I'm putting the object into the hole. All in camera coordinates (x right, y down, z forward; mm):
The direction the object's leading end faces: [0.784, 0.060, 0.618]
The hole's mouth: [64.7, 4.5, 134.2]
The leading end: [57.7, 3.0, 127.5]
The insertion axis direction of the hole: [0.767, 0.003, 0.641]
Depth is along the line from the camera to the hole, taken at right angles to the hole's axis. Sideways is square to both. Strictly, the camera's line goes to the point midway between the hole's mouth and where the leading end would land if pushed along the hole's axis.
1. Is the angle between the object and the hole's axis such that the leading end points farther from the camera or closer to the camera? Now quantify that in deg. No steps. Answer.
1.4° closer

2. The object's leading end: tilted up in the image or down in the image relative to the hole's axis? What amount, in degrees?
3.3° down

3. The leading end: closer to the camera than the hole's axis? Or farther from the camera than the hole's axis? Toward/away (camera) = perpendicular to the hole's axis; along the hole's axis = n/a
closer

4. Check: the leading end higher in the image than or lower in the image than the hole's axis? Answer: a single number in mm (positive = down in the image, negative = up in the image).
-1
